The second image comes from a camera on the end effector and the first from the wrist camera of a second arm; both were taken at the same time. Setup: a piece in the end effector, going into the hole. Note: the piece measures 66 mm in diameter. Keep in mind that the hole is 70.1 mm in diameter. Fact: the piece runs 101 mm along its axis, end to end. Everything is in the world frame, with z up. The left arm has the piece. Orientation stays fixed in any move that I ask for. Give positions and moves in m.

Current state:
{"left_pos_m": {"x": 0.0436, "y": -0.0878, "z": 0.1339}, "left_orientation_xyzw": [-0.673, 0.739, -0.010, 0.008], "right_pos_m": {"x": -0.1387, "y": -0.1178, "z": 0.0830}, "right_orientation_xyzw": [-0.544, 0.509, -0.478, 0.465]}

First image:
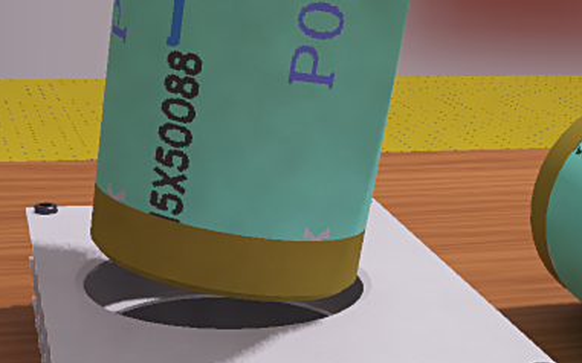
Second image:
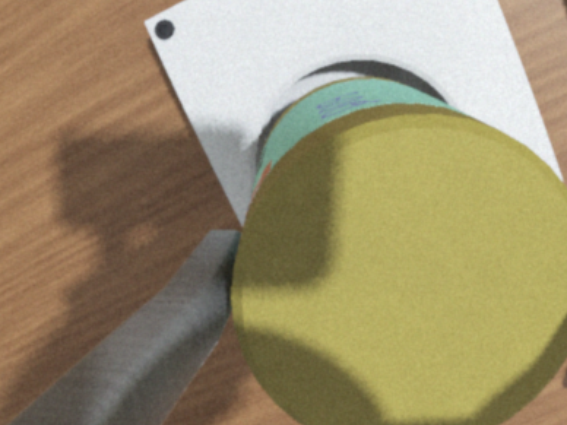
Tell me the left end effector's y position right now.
-0.0878 m
